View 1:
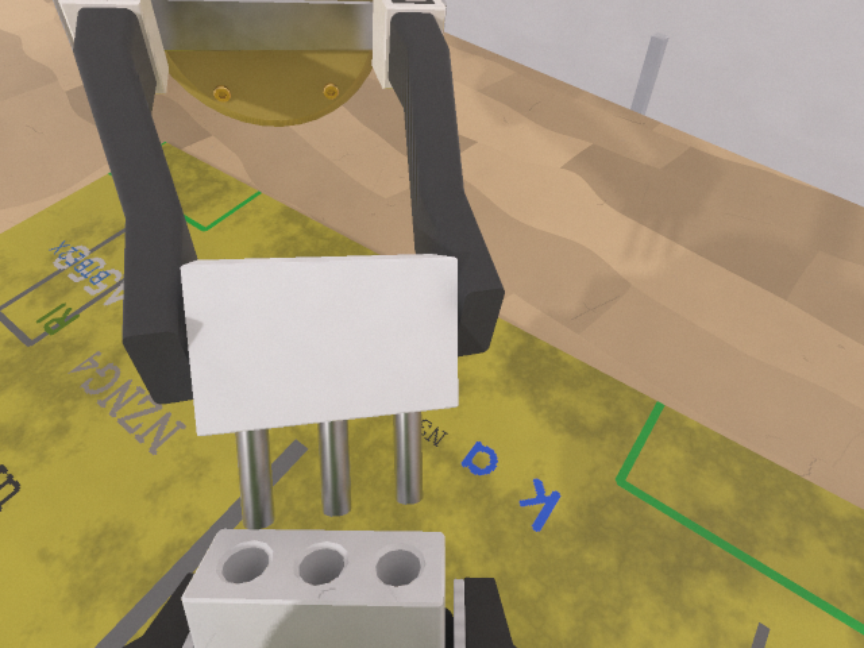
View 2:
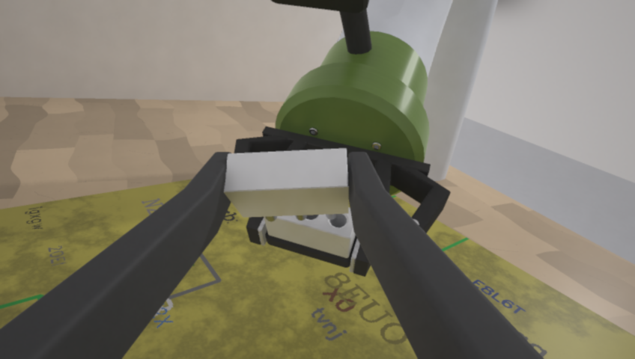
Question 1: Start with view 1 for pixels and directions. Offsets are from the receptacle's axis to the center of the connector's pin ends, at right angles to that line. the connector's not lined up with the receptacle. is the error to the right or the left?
to the right
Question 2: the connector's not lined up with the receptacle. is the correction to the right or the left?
to the left
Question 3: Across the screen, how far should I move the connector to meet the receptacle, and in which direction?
3 mm to the left
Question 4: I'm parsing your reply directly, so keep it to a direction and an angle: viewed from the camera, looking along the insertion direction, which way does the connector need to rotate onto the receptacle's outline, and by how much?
clockwise 18°
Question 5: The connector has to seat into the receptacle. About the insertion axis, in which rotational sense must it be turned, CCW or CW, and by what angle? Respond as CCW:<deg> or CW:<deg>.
CW:18
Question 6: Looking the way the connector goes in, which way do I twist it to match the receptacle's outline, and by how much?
Clockwise, 18°
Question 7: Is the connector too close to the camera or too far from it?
Too far
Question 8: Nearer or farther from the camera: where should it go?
nearer
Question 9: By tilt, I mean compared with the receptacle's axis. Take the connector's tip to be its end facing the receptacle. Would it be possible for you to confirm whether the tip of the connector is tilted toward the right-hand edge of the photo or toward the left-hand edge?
It is tilted toward the left-hand edge.
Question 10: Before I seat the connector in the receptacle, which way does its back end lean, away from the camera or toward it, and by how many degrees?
Away from the camera, by 12 degrees.
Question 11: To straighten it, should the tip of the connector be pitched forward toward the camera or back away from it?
The tip should be pitched back away from the camera.
